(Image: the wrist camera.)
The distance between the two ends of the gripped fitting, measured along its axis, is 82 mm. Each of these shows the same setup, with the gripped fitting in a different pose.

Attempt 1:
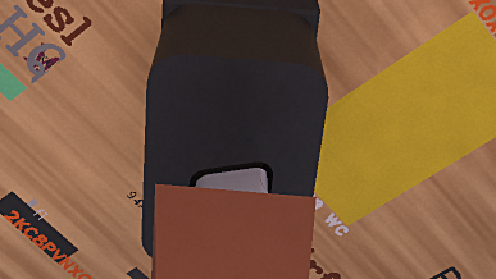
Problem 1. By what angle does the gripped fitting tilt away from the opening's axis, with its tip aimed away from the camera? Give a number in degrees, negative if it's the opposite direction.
0
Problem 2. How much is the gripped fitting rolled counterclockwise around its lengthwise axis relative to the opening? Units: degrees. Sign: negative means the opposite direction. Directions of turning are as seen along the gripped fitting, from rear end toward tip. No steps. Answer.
0
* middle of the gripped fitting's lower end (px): (228, 207)
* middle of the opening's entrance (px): (228, 209)

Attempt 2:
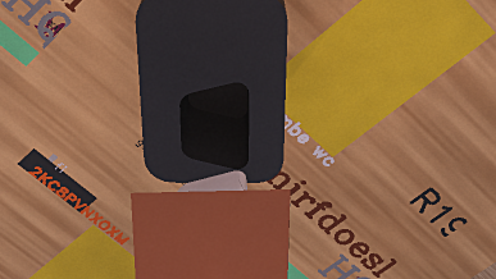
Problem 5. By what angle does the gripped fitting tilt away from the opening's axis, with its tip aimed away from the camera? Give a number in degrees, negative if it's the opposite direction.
2
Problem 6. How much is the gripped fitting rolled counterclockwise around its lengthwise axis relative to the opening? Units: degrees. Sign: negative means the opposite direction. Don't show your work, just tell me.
0
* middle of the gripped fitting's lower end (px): (212, 214)
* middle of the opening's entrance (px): (214, 126)

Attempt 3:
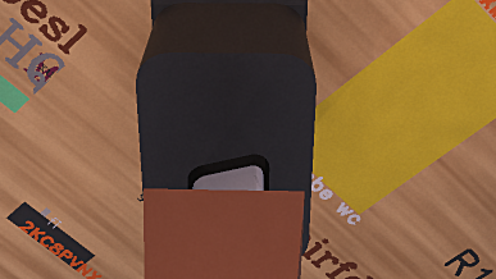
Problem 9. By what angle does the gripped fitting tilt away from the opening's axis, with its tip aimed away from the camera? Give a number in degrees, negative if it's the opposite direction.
0
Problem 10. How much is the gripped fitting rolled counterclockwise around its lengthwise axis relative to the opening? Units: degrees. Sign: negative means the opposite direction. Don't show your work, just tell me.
0
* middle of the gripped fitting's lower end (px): (228, 207)
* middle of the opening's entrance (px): (228, 203)

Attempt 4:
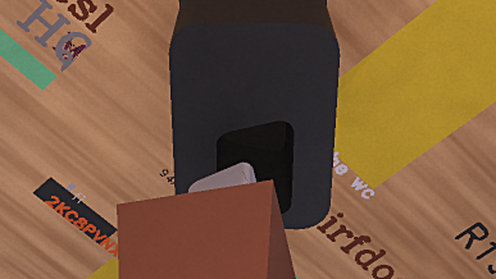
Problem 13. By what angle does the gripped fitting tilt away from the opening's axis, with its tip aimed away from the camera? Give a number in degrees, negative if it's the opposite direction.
0
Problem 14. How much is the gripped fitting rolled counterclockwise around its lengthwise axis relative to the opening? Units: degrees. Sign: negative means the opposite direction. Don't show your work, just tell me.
12
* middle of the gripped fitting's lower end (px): (228, 207)
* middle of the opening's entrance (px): (254, 168)

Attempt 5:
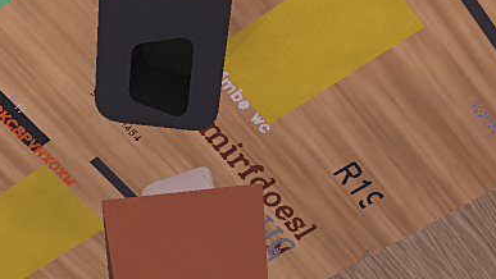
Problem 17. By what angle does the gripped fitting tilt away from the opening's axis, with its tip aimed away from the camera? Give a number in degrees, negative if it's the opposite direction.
3
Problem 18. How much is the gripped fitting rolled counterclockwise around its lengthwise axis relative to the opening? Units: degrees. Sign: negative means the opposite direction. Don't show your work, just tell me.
7
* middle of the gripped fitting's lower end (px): (177, 211)
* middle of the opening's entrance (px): (160, 75)

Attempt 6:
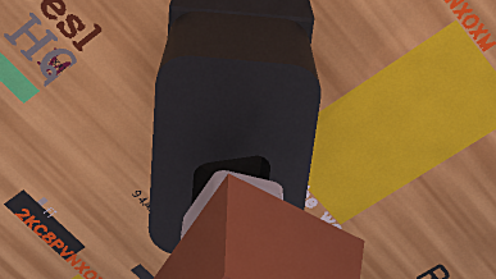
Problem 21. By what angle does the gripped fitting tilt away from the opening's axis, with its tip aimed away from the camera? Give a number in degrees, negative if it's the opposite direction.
-1
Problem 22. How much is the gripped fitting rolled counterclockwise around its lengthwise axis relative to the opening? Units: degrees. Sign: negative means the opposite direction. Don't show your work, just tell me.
-25
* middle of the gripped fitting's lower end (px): (228, 207)
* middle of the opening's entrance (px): (229, 200)
